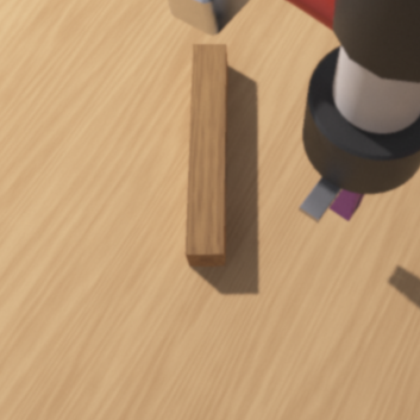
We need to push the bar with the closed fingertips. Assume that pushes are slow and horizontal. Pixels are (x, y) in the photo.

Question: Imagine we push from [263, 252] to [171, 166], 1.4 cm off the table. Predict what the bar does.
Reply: It slides, and turns clockwise by about 35° (seen from above).
